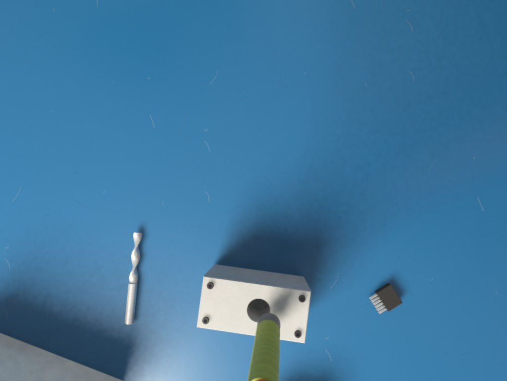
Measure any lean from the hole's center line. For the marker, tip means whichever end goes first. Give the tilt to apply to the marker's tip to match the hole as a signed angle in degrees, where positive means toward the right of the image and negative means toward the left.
-3°
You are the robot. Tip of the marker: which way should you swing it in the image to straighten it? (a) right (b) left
b
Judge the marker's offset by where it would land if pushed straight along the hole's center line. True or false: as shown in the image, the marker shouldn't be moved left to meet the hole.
False
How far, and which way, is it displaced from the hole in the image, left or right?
7.1 mm right
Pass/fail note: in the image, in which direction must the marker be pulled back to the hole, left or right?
Left
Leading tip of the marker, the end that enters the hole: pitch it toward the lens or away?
Away
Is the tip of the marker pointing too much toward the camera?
Yes
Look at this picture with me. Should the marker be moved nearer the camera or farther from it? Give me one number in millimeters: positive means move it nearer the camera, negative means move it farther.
+5.5 mm
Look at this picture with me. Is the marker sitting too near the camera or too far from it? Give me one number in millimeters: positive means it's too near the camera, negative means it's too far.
-5.5 mm
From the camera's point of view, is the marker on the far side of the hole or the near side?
The far side
